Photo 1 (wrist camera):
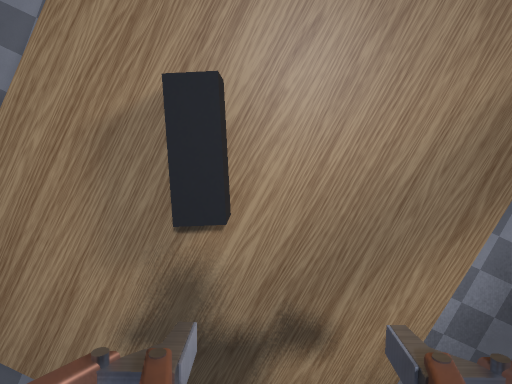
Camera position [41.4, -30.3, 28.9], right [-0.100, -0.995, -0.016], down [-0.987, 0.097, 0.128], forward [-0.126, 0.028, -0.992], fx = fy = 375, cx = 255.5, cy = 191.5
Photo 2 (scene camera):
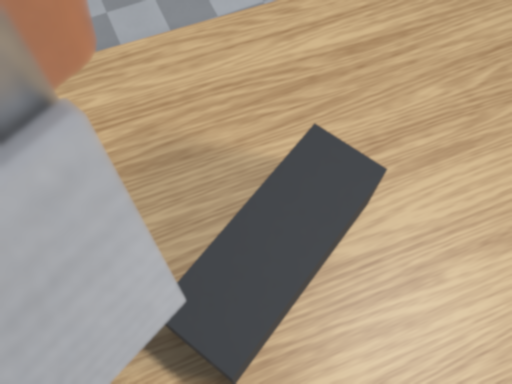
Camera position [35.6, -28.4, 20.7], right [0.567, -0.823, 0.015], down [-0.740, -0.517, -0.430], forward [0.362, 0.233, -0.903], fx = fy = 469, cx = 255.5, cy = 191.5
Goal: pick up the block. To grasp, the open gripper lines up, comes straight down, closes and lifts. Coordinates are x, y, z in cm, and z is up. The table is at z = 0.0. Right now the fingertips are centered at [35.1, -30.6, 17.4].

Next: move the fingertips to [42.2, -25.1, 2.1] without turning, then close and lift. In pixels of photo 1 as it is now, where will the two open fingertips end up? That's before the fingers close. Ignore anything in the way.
[144, 140] and [230, 140]

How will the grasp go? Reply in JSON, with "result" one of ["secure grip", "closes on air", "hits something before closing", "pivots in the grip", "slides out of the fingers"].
{"result": "secure grip"}
